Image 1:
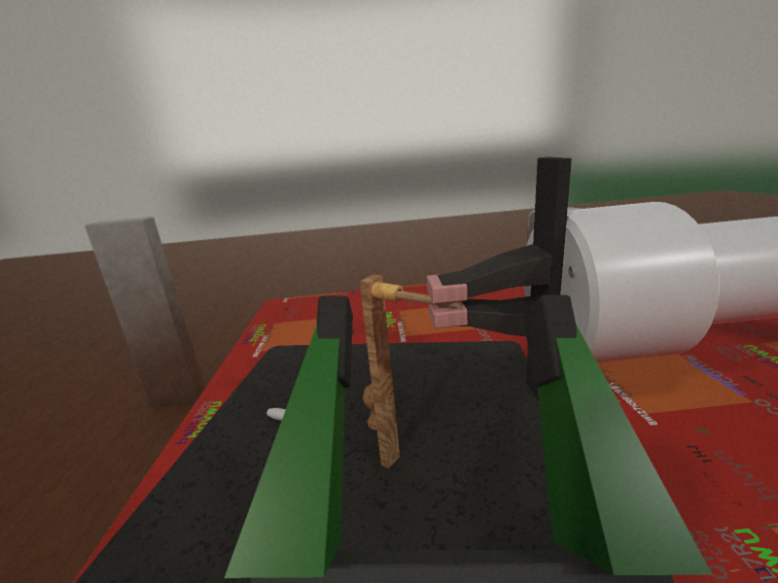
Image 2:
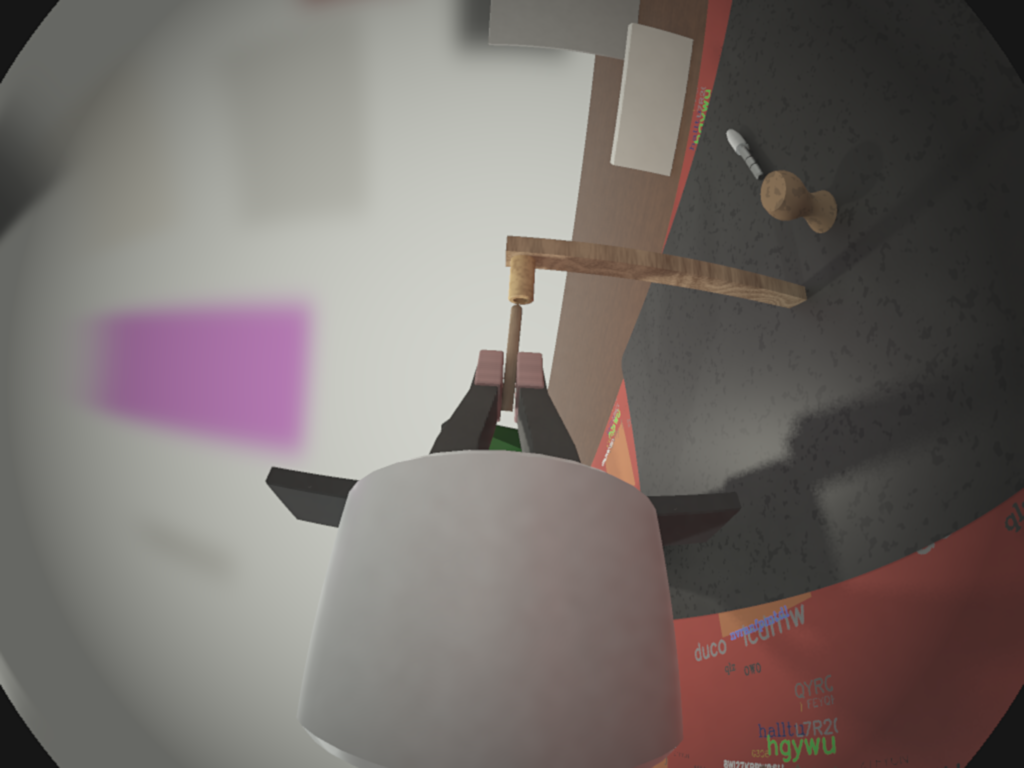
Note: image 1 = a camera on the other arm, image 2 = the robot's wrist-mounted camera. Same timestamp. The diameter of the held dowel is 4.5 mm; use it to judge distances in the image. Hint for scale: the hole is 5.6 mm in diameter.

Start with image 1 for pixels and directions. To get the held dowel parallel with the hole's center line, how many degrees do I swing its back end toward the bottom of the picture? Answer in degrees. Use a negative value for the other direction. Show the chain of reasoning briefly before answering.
Tip at (395, 294)
30 mm back along its center line: (441, 301)
If it were straight, that would be at (442, 302)
The difference has a component of 1.2 px toward the top of the picture
At about 1.92 px/mm, that's 1.2 / 1.92 = 0.6 mm
Its back end leans asin(0.6 / 30) = 1° that way, so its tip points toward the bottom of the picture
Answer: 1
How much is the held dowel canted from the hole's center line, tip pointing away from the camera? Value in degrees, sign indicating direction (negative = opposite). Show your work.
If it were straight, the held dowel would be seen about 56° from end-on
It's seen about 54° from end-on
Its back end leans 56 - 54 = 2° nearer to the camera, so its tip points further from the camera
Answer: 2
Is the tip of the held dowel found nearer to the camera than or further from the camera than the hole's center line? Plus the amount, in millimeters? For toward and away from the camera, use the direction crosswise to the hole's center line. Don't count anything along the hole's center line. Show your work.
Image 1: tip at (395, 294), hole at (399, 293)
Image 2: tip at (517, 304), hole at (520, 300)
Let g be the gap along the axis, d the offset away from image 1's camera, and s the offset downward in image 1
s ≈ 0.6 mm
In image 1 it looks -2.2 mm out along the axis: 0.83 g + 0.56 d = -2.2
In image 2 it looks 1.6 mm out along the axis: 0.94 g - 0.31 d + 0.16 s = 1.6
Solving: g = 0.2 mm, d = -4.2 mm
Answer: nearer, 4.2 mm
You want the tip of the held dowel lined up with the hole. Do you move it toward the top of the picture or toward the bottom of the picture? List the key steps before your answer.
Tip at (395, 294), hole at (399, 293)
Gap along the axis ≈ 0.2 mm
Pushed straight in, it lands at (395, 294)
Its miss has a component of 1.1 px toward the bottom of the picture
Scale that way ≈ 1.75 px/mm
Offset = 1.1 / 1.75 = 0.6 mm
Answer: up
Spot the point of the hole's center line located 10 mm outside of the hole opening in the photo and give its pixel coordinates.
(413, 296)
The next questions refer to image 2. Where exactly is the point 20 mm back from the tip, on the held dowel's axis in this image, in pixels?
(512, 356)
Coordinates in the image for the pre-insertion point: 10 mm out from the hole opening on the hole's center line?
(519, 326)
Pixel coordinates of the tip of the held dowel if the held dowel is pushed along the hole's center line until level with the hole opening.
(517, 304)
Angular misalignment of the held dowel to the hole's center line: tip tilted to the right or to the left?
right
